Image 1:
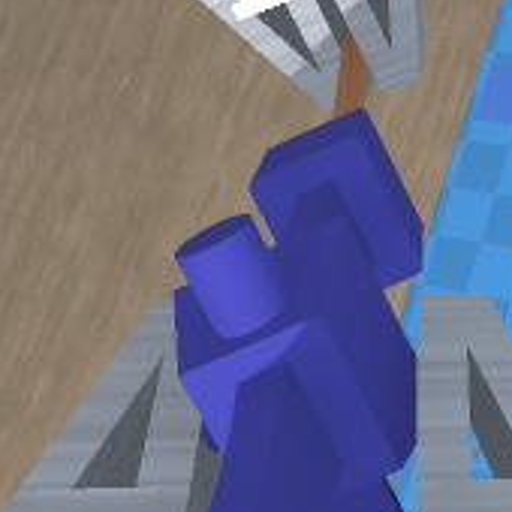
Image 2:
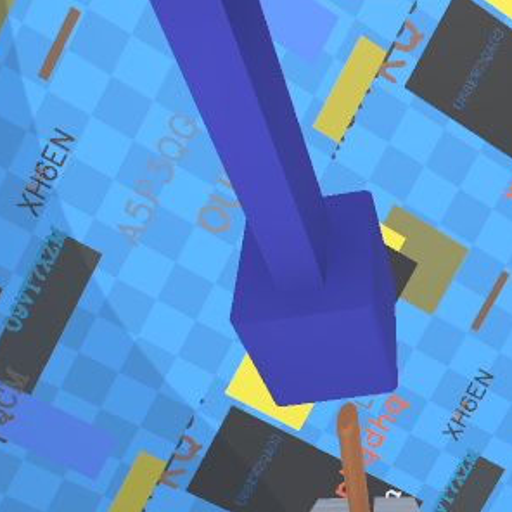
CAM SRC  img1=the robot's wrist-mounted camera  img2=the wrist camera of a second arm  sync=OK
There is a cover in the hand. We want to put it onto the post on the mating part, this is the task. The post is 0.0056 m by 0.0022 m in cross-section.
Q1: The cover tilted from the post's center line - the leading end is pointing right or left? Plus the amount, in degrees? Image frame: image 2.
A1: 9 deg right
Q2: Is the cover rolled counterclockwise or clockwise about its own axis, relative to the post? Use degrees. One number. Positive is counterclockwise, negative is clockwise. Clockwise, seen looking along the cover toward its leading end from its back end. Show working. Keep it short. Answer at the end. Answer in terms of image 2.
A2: Across its leading end, its midline runs from [280, 349] to [396, 333]
Matched to the post, that would run from [281, 347] to [396, 334]
So it's rolled about 2° counterclockwise
Final answer: 2
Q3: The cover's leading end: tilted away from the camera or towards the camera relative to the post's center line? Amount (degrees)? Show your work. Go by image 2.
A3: If it were straight, the cover would be seen about 58° from end-on
It's seen about 44° from end-on
Its back end leans 58 - 44 = 14° towards the camera, so its leading end points away from the camera
Final answer: 14 deg away
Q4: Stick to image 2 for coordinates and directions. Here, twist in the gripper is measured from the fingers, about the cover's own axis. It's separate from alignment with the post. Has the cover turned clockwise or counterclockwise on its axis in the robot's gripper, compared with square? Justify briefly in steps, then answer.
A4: Across its leading end, its midline runs from [280, 349] to [396, 333]
Square in the fingers, that would run from [287, 331] to [392, 351]
So it's rolled about 23° counterclockwise
Final answer: counterclockwise
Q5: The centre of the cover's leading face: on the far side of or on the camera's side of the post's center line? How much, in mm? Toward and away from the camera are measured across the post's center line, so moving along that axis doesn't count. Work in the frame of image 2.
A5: 1.1 mm to the far side
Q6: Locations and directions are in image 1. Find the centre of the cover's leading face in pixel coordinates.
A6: [345, 191]
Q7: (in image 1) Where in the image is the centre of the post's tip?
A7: [345, 138]
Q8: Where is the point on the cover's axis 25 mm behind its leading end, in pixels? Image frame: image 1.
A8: [324, 282]
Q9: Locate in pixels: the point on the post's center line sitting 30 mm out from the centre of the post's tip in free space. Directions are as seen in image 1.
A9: [324, 318]
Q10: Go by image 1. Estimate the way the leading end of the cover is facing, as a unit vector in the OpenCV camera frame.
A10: [0.00, -0.25, 0.97]
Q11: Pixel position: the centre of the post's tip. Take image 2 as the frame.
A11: [346, 415]
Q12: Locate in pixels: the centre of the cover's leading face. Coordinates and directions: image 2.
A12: [338, 341]
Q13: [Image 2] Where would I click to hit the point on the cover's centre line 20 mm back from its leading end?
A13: [272, 167]
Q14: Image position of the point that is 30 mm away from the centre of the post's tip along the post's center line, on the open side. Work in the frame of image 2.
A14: [306, 119]
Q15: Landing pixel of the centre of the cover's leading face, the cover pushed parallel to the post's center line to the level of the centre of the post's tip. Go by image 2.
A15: [347, 408]
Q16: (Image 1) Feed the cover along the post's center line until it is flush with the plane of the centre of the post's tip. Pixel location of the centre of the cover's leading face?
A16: [350, 147]
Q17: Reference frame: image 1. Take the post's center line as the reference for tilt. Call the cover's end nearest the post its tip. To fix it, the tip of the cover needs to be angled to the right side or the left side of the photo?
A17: It needs to be angled to the left side.
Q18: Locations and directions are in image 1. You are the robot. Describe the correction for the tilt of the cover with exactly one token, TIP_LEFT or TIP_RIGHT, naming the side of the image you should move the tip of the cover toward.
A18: TIP_LEFT
